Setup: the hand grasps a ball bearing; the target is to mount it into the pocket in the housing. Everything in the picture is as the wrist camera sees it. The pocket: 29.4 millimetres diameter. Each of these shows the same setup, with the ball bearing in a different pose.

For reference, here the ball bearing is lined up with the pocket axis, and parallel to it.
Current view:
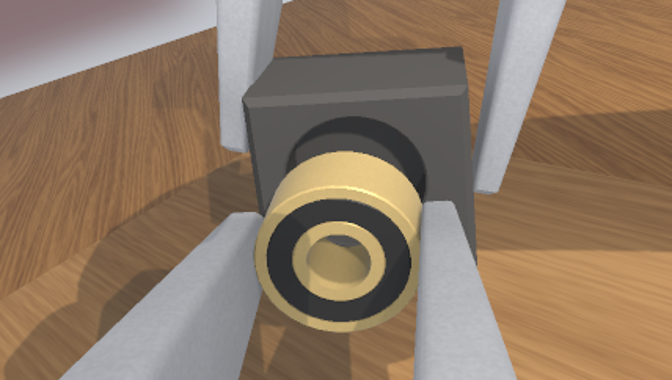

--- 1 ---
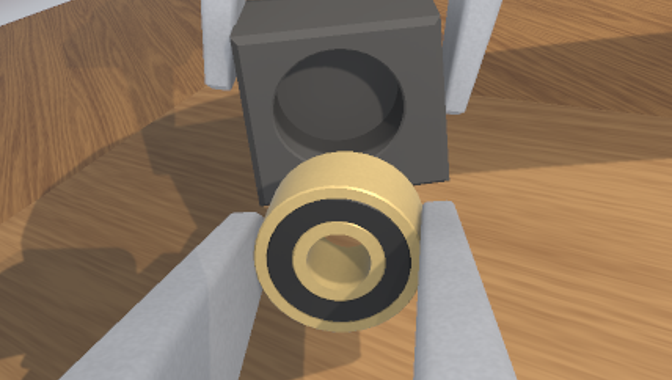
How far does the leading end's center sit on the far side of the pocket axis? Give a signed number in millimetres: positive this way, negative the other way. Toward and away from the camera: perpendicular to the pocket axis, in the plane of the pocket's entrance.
7.2
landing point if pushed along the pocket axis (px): [342, 138]

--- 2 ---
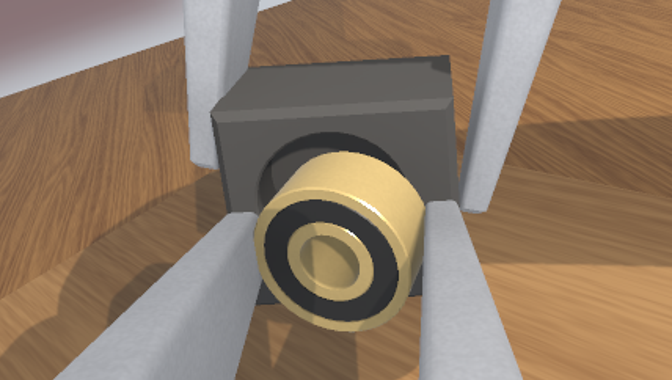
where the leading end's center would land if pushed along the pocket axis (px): [358, 207]
